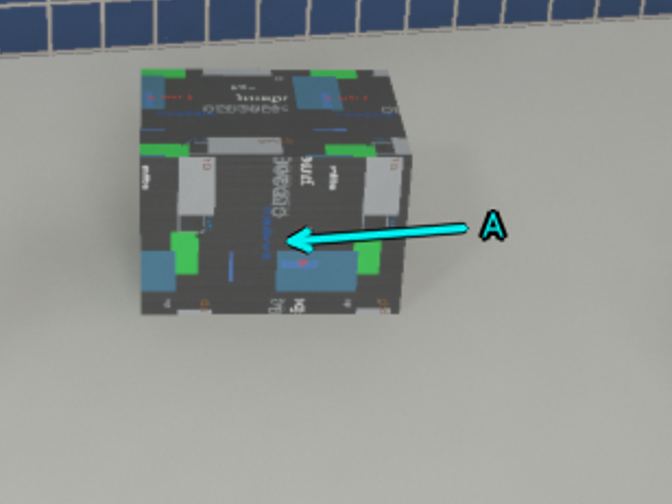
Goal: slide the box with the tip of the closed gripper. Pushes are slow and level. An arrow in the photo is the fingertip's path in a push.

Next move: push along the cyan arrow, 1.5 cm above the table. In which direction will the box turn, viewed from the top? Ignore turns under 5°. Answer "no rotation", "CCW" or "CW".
CW
